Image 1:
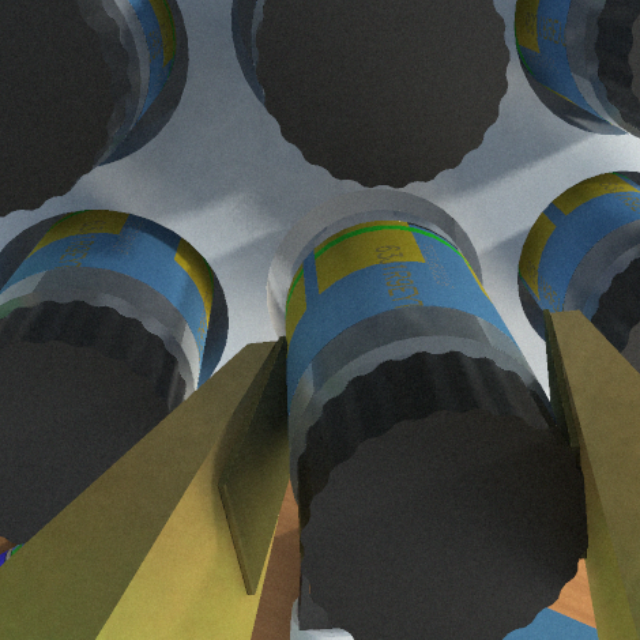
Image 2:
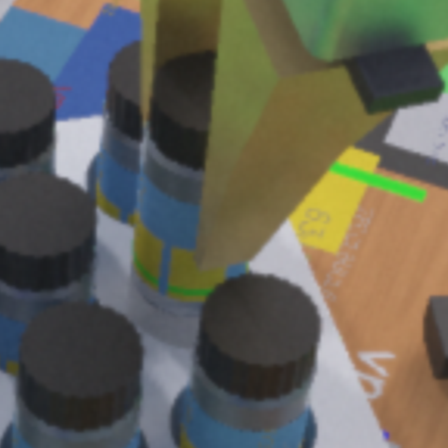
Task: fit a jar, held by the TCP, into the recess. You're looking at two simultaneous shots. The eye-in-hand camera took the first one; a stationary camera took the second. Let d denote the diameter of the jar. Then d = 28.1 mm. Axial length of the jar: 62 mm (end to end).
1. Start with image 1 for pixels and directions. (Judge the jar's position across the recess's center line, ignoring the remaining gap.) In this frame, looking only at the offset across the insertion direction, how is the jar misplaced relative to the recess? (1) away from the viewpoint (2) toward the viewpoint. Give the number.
2
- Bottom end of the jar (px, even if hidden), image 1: (380,295)
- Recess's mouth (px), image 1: (377,293)
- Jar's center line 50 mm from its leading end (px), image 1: (431,469)
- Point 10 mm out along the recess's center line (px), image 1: (384,317)
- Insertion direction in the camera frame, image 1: [-0.25, -0.37, 0.89]
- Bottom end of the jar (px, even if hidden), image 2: (187,278)
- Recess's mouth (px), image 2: (194,296)
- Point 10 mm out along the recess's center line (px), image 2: (198,269)
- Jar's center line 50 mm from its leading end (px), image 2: (206,130)
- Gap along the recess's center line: 7 mm
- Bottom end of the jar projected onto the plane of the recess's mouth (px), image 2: (185,298)
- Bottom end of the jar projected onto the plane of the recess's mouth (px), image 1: (375,279)
